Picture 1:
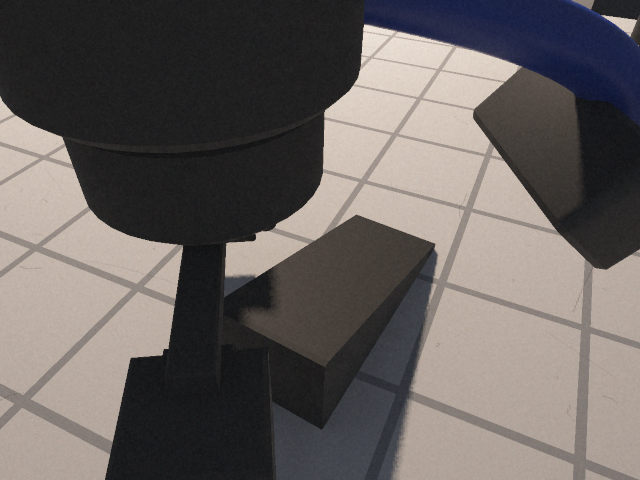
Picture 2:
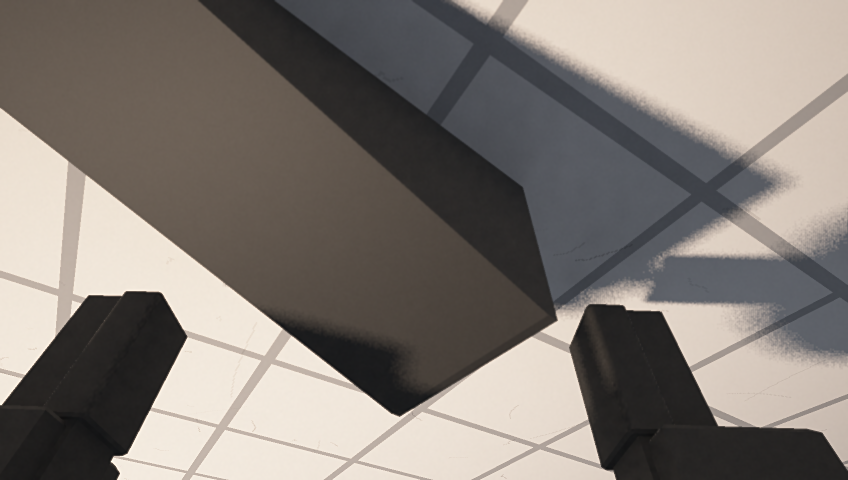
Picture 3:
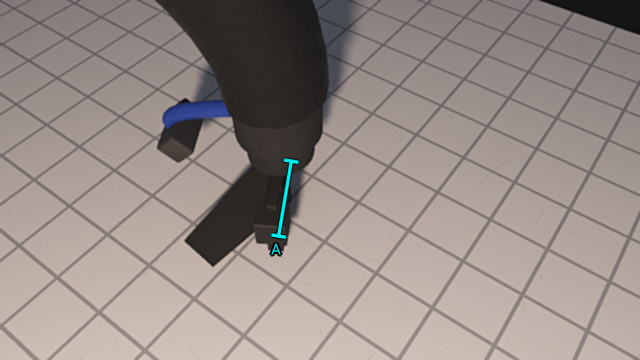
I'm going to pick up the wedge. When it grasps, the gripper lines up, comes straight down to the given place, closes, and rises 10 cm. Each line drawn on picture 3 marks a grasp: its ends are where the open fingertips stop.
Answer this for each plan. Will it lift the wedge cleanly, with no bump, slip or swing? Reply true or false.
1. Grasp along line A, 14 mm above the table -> false
